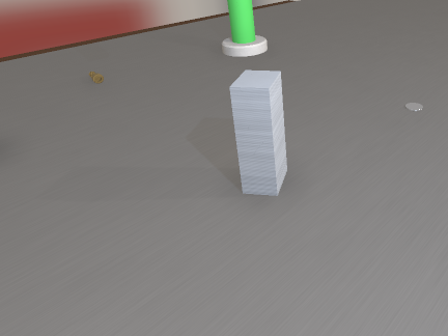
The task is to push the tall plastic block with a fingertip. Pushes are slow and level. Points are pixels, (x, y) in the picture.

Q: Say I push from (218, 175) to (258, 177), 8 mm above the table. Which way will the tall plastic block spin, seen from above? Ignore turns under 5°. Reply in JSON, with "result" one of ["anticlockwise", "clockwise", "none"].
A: {"result": "anticlockwise"}
